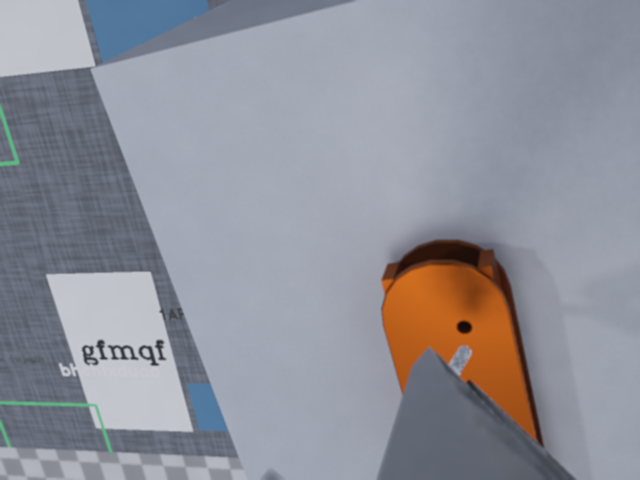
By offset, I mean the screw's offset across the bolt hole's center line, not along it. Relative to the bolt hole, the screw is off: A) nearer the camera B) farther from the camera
A
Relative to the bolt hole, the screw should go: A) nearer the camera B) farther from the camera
B
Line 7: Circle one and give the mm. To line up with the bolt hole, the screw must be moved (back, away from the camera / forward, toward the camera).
Back, away from the camera, 0.8 mm
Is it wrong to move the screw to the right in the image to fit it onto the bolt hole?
Yes
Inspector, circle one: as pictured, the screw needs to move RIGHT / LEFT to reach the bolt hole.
Left
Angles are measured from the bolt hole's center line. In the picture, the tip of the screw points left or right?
right
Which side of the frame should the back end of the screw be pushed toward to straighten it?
Right
